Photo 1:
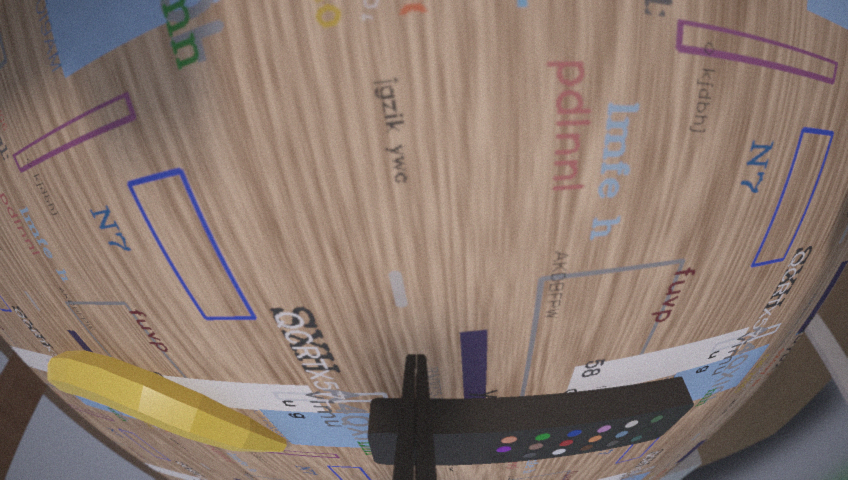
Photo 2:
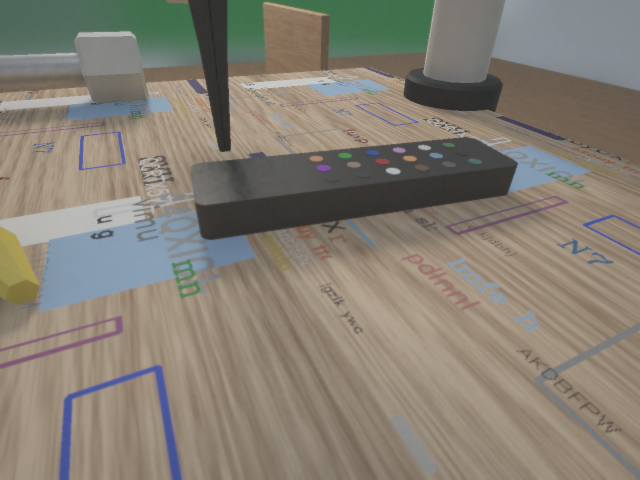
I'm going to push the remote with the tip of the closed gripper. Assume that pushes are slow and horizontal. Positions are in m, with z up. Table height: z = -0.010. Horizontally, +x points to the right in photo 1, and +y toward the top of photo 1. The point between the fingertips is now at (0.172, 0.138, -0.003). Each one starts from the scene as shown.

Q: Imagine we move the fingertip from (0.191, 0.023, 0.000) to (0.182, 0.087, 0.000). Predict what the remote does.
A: It slides, and turns clockwise by about 25° (seen from above).

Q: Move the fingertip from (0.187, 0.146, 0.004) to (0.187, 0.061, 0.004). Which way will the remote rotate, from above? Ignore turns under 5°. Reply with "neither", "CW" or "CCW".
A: CCW

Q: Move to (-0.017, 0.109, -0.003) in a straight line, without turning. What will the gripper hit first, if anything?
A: The banana

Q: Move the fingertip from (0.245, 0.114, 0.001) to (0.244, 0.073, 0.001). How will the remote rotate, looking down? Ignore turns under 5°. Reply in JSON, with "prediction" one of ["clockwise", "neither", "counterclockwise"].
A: {"prediction": "clockwise"}

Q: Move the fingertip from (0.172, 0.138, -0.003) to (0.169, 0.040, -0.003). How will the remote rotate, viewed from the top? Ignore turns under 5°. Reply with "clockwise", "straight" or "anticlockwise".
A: anticlockwise

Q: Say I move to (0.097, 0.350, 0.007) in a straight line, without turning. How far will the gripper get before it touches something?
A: About 0.141 m

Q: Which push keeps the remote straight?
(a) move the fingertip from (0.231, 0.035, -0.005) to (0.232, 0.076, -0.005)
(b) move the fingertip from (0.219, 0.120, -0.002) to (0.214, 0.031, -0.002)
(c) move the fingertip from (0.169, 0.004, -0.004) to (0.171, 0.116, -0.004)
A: (a)

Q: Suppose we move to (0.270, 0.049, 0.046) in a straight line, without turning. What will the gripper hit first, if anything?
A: Nothing

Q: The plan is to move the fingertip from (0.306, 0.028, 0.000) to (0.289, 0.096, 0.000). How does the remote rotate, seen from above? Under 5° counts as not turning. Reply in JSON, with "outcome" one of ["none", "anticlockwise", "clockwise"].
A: {"outcome": "anticlockwise"}

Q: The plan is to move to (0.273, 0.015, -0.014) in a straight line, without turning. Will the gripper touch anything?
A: Yes.

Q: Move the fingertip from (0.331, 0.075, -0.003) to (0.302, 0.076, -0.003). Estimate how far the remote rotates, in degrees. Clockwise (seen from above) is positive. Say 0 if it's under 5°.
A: 0

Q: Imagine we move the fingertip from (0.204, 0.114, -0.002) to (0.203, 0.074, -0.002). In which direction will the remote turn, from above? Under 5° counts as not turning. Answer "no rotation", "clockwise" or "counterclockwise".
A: counterclockwise

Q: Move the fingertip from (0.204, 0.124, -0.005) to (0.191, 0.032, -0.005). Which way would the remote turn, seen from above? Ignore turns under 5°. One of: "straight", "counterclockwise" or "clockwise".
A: counterclockwise
